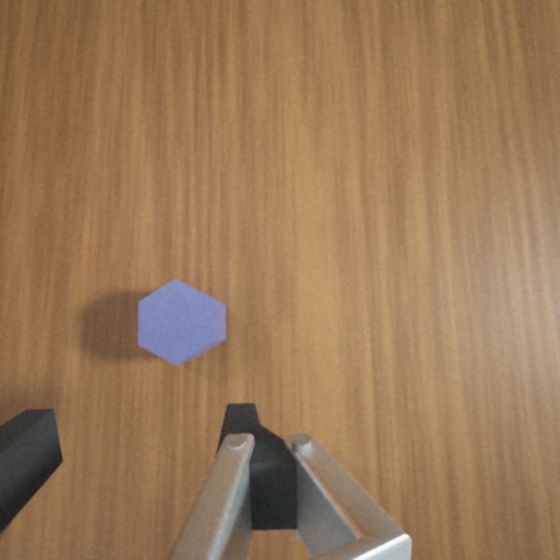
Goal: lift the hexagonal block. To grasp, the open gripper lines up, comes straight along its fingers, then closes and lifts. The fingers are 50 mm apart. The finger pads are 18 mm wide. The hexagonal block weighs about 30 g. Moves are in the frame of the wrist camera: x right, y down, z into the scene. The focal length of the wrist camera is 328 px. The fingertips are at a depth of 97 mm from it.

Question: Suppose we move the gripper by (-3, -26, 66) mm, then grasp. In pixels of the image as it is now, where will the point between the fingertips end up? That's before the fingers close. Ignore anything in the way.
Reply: (191, 320)

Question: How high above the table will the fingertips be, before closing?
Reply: 17 mm

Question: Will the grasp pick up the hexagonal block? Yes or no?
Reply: Yes

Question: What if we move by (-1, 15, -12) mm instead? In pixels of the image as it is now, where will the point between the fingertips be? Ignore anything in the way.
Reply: (118, 513)

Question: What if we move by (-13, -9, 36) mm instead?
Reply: (148, 369)

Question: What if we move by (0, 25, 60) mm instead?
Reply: (195, 427)

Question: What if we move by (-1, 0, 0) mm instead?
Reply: (140, 433)

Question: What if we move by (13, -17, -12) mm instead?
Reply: (174, 391)

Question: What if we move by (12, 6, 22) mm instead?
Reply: (200, 421)

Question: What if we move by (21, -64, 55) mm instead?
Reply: (238, 241)
